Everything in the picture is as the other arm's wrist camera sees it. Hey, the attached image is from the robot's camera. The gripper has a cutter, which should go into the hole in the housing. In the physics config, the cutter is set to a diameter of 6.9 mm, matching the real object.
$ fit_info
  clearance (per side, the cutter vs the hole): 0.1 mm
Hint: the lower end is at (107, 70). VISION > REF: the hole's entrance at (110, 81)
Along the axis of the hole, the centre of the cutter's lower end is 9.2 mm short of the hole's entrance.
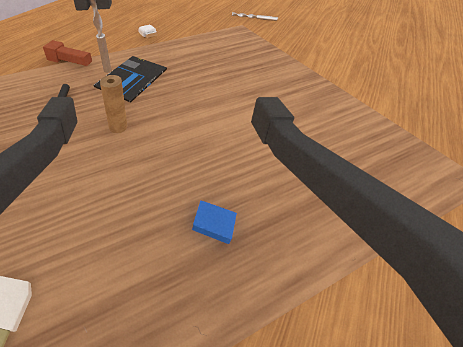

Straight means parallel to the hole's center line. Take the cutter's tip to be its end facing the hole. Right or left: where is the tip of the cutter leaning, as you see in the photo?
right
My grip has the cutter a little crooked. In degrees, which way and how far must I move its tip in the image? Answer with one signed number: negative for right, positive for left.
2°
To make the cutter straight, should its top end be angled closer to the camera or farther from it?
It should be angled farther from the camera.
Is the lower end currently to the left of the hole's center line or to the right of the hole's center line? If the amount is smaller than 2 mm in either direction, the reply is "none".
none
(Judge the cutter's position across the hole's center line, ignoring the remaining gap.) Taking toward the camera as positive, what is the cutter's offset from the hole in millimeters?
-3 mm
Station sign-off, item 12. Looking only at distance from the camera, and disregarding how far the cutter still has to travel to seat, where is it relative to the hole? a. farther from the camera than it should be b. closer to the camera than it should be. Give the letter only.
a
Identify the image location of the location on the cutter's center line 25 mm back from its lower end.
(102, 47)
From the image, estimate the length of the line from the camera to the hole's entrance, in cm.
24.3 cm
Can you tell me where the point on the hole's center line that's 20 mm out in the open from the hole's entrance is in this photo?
(107, 62)
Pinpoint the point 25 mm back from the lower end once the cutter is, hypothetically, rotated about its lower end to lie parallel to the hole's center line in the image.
(103, 45)
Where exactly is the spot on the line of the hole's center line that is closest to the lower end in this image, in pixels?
(109, 72)
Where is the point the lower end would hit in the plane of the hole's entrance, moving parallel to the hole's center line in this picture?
(109, 79)
